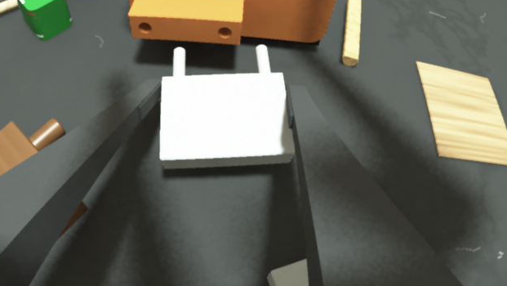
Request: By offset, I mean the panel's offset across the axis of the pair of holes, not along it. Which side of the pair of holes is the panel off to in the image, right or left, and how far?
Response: Right, 14.3 mm
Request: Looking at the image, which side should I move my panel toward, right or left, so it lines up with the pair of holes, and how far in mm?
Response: Left, 14.3 mm
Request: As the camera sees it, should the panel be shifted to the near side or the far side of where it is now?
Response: the near side
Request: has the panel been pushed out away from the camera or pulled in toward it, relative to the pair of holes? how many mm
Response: pushed out away from the camera, 2.1 mm
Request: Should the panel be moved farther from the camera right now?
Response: No
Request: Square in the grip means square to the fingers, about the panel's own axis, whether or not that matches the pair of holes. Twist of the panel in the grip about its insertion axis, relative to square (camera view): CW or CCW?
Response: CW
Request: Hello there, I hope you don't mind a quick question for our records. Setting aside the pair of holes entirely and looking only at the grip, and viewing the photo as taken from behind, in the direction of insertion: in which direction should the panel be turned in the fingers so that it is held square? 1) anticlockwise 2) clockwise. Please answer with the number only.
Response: 1
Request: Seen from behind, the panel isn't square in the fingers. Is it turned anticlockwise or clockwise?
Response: clockwise
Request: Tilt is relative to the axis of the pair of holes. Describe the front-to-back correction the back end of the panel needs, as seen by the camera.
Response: Leaning toward the camera
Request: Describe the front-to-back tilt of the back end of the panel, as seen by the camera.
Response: Leaning away from the camera
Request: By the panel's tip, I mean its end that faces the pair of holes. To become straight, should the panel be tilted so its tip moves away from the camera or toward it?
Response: It should be tilted so its tip moves away from the camera.
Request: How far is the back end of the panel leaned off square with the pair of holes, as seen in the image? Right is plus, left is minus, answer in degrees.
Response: 9°
